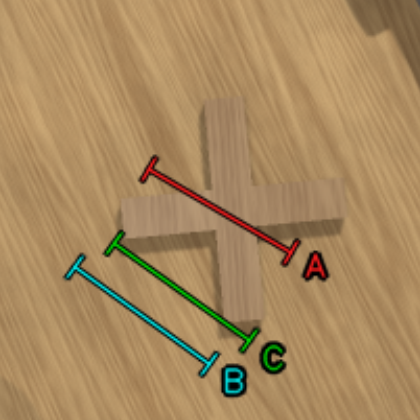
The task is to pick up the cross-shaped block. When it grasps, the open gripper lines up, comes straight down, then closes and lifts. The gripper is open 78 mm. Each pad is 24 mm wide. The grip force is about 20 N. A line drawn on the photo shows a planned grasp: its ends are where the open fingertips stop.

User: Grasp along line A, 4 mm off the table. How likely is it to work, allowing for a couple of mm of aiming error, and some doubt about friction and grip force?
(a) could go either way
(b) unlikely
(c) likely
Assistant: c
